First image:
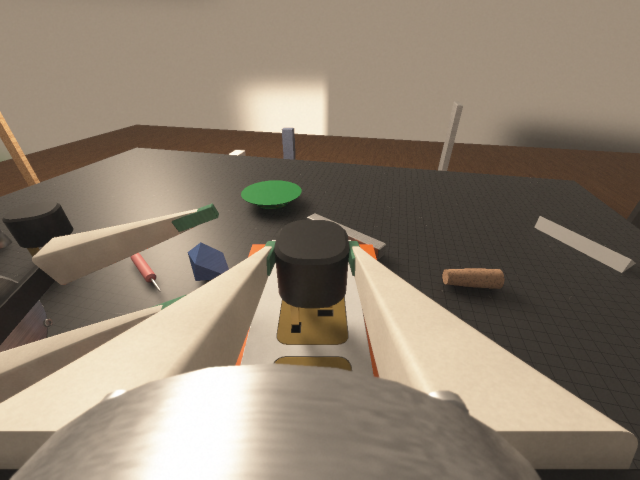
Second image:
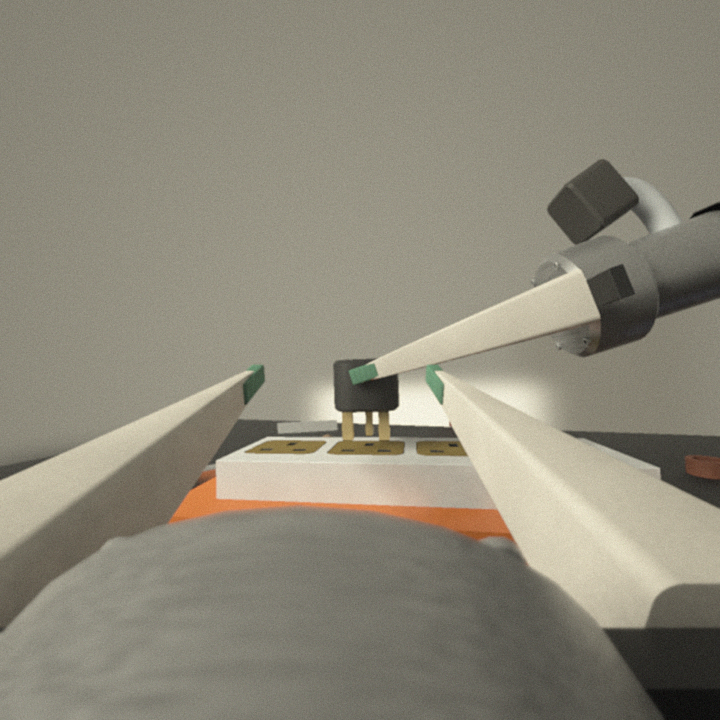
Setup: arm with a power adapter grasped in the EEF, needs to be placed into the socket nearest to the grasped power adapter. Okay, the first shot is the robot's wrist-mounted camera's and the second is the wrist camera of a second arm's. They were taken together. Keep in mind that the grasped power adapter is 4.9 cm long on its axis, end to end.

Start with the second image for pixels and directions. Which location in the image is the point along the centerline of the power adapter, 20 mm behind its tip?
(367, 405)

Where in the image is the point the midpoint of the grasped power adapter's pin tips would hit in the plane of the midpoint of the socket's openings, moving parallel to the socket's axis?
(368, 447)

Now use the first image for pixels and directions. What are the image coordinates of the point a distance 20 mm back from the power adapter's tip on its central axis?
(312, 280)

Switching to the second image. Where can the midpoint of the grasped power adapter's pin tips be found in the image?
(368, 437)

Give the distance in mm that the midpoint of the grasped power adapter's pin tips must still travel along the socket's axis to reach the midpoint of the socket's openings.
6.2 mm

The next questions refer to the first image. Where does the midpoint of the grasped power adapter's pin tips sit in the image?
(313, 306)

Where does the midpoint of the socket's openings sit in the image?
(313, 312)

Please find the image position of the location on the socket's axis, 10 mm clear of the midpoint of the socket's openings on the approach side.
(312, 300)

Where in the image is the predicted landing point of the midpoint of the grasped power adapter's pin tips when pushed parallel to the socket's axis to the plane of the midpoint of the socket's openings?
(313, 313)

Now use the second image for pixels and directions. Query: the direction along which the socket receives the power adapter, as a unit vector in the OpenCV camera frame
[0.03, 1.00, -0.03]

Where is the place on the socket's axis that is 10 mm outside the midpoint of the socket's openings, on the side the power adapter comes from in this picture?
(367, 431)

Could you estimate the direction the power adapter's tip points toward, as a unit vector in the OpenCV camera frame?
[0.03, 1.00, -0.03]

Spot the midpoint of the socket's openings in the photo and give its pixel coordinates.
(367, 447)

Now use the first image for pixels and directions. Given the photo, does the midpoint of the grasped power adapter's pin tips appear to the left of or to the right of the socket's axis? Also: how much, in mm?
0.0 mm
